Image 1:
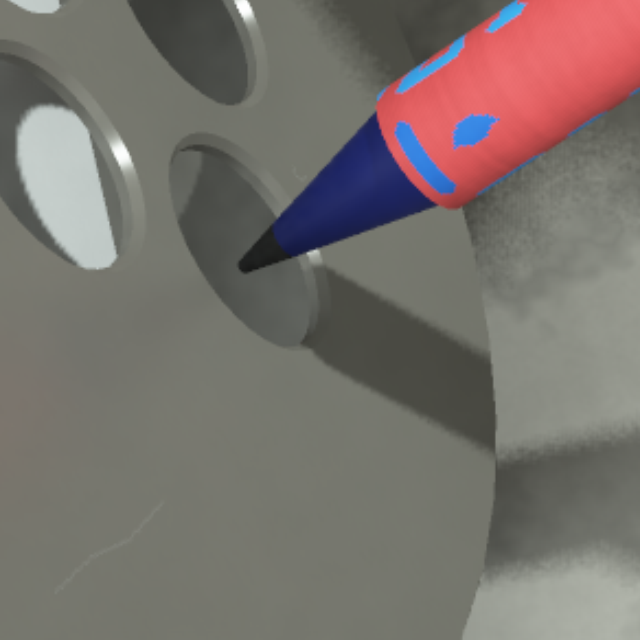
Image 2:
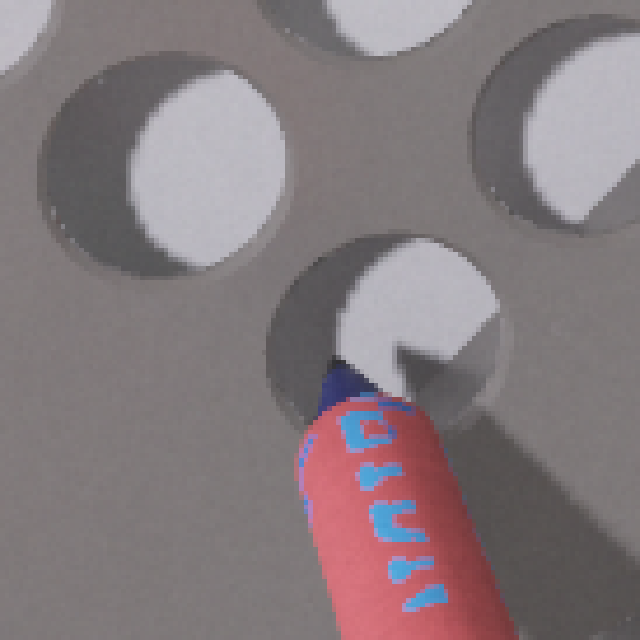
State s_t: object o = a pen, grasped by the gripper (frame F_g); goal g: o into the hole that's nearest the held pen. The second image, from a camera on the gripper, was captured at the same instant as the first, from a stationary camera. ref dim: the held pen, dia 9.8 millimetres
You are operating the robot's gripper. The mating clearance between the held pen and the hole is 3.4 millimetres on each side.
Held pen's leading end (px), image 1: (242, 267)
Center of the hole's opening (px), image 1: (251, 240)
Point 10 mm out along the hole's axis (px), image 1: (358, 173)
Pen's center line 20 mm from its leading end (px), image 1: (459, 123)
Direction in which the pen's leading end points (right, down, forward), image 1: [-0.78, 0.53, 0.35]
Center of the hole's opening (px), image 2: (390, 347)
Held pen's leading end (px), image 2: (336, 361)
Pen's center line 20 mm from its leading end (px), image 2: (377, 484)
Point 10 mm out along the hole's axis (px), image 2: (411, 409)
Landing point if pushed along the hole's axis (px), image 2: (335, 360)
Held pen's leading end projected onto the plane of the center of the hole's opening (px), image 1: (240, 268)
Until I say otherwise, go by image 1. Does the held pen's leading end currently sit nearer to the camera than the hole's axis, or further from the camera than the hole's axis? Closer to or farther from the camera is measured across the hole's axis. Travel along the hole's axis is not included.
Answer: Nearer
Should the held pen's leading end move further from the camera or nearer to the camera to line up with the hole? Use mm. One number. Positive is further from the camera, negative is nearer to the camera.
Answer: 3.7
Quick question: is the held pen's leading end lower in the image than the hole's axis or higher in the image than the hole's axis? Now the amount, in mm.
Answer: 1.3 mm lower
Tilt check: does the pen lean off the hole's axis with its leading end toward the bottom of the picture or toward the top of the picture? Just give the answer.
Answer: Down
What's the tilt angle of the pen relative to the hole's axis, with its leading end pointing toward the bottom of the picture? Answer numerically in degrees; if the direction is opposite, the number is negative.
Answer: 2
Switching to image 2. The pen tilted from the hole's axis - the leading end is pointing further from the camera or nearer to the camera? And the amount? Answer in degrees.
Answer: 1° further
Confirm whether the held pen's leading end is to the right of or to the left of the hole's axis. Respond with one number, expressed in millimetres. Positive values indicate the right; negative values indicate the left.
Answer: -3.9
